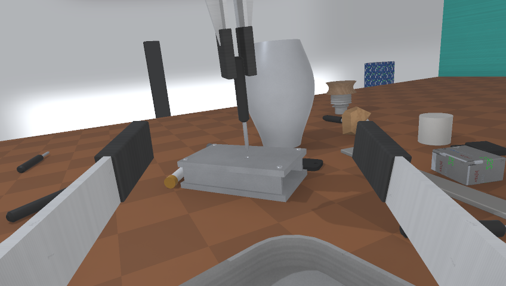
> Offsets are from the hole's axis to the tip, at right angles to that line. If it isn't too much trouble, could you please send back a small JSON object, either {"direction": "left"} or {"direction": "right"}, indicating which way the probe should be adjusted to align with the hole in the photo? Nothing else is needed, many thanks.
{"direction": "left"}
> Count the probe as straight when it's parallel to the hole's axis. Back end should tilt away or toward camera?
away
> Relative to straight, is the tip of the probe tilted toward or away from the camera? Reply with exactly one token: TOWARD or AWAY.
AWAY
